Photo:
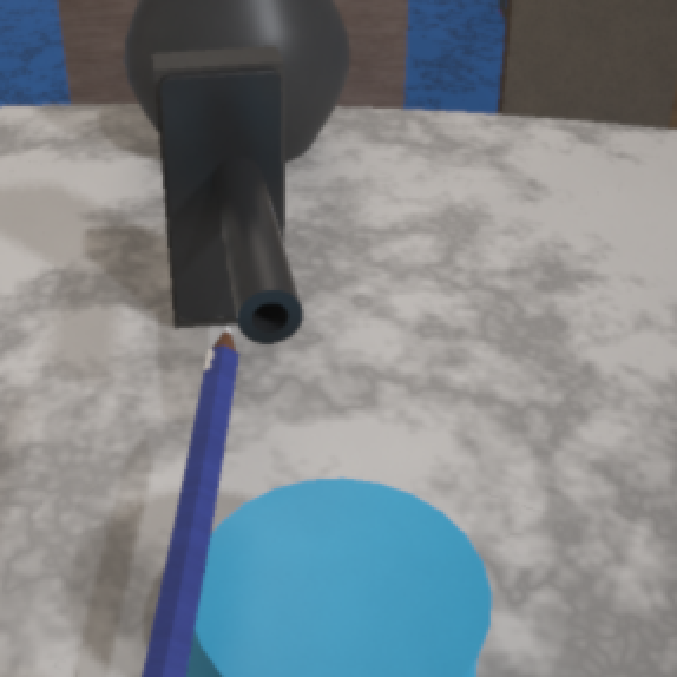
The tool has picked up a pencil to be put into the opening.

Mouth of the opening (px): (270, 317)
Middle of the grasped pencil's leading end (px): (227, 328)
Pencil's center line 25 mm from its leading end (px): (212, 416)
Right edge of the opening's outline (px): (288, 314)
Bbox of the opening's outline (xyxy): [252, 302, 288, 332]
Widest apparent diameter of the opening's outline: 37 px
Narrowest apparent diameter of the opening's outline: 29 px
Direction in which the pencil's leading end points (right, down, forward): [0.19, -0.65, 0.73]
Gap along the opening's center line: 11.3 mm
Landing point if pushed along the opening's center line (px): (223, 297)
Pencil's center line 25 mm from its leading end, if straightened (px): (239, 408)

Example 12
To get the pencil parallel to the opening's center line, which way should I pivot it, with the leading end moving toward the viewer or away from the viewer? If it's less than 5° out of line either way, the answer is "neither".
neither

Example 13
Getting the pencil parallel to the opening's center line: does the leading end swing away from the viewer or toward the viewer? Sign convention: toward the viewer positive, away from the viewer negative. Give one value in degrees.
-3.0

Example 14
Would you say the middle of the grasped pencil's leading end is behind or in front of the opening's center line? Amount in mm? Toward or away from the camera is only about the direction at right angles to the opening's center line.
7.9 mm in front

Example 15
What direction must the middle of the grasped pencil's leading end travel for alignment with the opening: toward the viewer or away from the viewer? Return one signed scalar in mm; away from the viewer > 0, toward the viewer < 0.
7.9

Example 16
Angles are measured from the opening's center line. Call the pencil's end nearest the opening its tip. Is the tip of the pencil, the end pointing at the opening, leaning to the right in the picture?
Yes

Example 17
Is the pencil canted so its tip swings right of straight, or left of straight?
Right
